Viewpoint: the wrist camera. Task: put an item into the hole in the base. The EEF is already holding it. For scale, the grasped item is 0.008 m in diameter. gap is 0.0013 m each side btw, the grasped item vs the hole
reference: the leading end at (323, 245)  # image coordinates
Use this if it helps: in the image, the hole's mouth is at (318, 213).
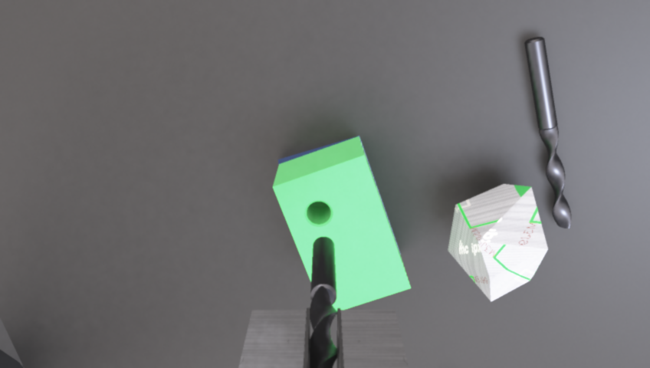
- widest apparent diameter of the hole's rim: 25 px
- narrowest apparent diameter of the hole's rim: 23 px
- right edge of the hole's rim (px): (331, 213)
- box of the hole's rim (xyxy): [306, 201, 331, 225]
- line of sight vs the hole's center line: 20 degrees
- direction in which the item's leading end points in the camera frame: [0.00, -0.29, 0.96]
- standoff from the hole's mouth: 38.4 mm
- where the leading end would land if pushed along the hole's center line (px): (323, 210)
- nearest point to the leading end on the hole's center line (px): (318, 249)
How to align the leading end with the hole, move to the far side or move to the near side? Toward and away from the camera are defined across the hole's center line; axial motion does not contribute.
far side
